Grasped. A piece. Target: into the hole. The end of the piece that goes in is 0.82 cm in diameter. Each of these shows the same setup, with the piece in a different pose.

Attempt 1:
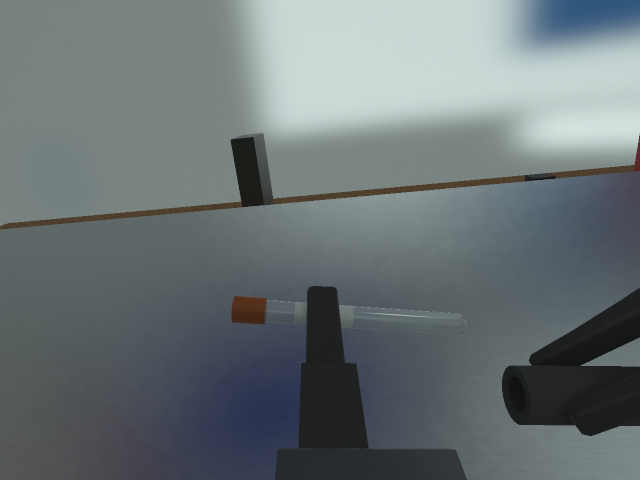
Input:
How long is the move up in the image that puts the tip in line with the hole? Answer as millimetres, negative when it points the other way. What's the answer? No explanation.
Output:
-22.1
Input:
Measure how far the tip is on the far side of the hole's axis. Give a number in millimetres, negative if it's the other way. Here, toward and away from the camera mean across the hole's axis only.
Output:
+26.2
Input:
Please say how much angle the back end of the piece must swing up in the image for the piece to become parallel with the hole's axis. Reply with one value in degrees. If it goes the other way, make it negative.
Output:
-3
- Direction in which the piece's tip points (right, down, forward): [1.00, 0.07, 0.03]

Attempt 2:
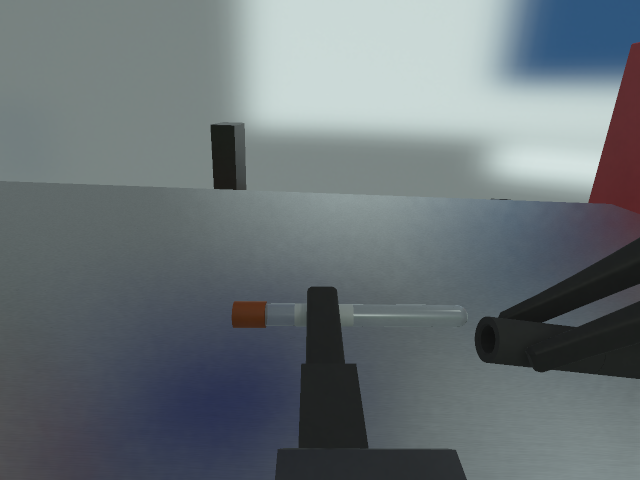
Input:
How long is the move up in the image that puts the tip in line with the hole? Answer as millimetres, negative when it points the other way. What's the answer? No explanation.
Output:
-7.6
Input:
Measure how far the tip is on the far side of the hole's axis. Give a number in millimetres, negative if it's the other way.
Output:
+3.8
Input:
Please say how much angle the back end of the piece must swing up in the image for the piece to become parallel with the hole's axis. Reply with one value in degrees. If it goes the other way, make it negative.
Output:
+6
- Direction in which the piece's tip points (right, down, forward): [1.00, 0.01, 0.01]

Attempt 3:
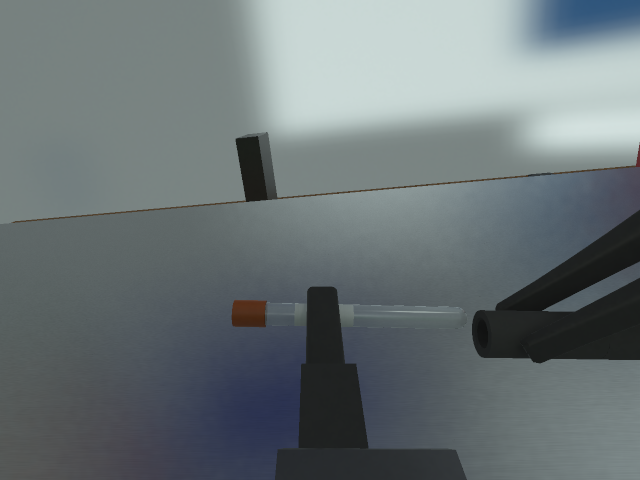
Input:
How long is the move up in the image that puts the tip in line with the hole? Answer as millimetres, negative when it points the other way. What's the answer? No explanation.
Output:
-5.5
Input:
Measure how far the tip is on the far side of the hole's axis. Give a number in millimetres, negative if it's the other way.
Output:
+7.0
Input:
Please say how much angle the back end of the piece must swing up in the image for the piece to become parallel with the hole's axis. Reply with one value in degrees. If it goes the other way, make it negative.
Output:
0
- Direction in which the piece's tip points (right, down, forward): [1.00, 0.03, 0.02]

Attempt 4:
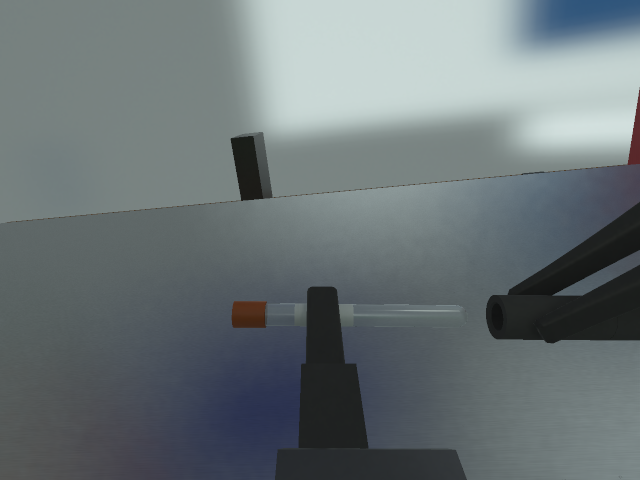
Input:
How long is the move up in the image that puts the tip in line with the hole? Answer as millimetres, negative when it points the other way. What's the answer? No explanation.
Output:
-0.1
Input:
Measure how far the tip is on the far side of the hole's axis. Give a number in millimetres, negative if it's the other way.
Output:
+0.2
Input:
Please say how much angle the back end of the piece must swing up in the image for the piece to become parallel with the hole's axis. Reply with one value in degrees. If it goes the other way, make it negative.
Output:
0
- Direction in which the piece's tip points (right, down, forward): [1.00, 0.01, 0.02]

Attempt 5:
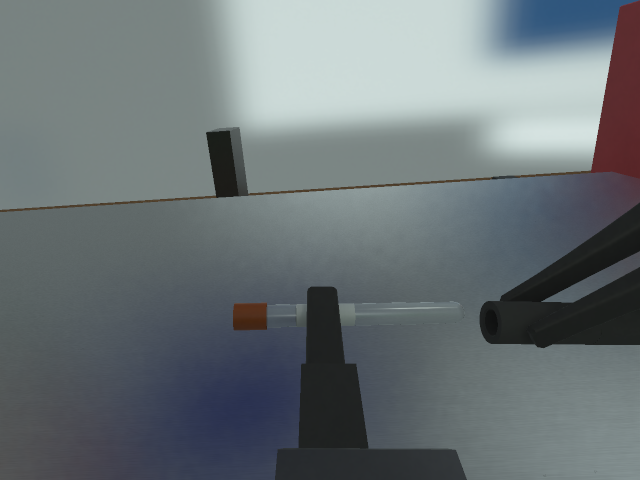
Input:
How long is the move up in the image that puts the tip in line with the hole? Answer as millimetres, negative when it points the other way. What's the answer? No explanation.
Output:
-3.7
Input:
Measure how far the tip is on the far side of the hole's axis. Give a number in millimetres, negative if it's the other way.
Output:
-2.5
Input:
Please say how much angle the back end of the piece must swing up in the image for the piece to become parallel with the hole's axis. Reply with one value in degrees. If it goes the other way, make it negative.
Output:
+2
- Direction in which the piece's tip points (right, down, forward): [1.00, 0.00, 0.09]

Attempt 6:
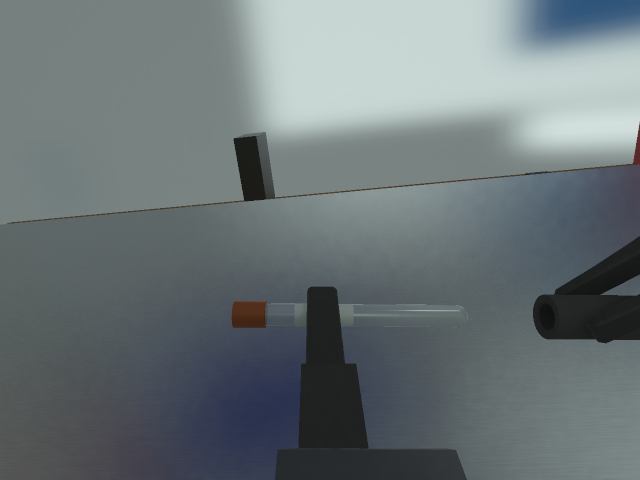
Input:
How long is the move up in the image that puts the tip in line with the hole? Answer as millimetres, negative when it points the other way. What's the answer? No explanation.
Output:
0.0
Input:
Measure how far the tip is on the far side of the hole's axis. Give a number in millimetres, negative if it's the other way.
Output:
0.0
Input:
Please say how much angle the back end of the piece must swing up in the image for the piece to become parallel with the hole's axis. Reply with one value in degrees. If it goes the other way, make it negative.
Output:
0
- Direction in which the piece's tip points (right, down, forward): [1.00, 0.01, 0.01]
